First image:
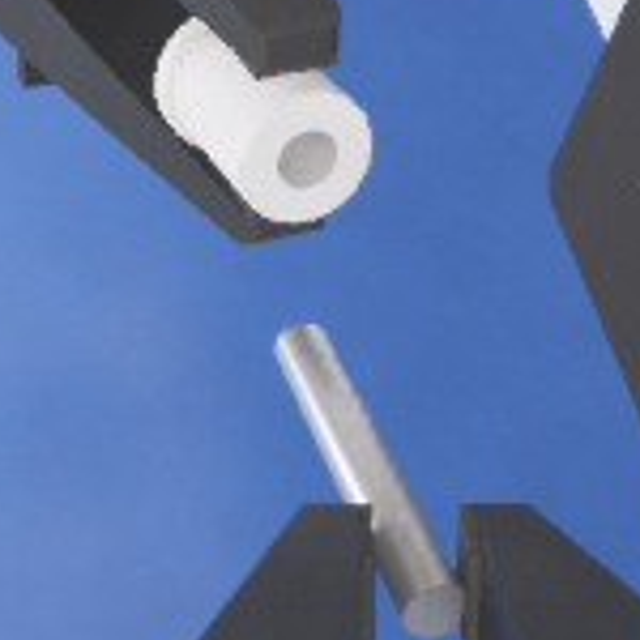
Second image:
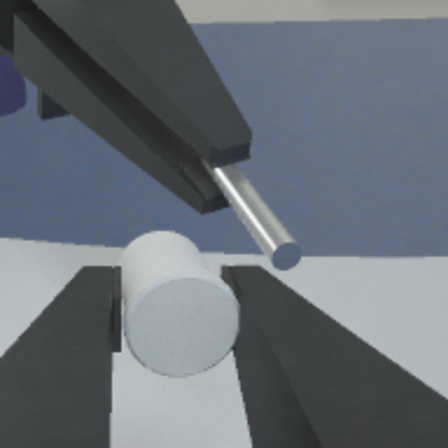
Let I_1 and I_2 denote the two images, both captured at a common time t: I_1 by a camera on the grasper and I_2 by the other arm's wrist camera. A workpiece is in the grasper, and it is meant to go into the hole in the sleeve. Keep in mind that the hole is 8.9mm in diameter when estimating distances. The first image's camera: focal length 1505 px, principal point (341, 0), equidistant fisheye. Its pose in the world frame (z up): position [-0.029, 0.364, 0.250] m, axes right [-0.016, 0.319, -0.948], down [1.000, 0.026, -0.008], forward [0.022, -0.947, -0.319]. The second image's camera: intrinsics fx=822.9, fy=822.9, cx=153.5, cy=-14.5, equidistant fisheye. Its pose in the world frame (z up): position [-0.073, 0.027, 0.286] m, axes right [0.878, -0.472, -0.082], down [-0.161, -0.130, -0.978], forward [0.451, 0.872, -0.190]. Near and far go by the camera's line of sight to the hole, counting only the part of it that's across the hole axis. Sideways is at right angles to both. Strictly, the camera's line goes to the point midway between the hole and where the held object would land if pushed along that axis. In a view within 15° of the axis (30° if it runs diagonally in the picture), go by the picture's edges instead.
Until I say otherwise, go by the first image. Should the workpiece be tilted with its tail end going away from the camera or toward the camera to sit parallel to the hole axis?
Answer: away
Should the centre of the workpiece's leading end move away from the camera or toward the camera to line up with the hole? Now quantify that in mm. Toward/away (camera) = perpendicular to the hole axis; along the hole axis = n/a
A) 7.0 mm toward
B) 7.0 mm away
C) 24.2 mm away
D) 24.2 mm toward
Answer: D
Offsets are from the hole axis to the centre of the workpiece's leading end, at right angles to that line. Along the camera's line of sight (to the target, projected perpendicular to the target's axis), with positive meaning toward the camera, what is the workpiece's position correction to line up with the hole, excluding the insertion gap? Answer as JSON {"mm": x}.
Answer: {"mm": 24.2}
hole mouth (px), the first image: (307, 160)
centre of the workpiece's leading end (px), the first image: (301, 346)
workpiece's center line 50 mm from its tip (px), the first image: (408, 557)
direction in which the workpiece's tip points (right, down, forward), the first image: [-0.27, -0.30, 0.92]
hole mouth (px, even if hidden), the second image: (160, 271)
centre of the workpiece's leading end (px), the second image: (286, 256)
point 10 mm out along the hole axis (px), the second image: (153, 256)
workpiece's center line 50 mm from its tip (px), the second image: (223, 170)
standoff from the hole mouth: 1.1 mm
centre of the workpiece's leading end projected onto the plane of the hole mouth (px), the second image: (288, 258)
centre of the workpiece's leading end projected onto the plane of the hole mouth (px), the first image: (298, 342)
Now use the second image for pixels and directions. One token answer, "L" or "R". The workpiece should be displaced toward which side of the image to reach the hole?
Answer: L
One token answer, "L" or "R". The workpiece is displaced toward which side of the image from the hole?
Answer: R
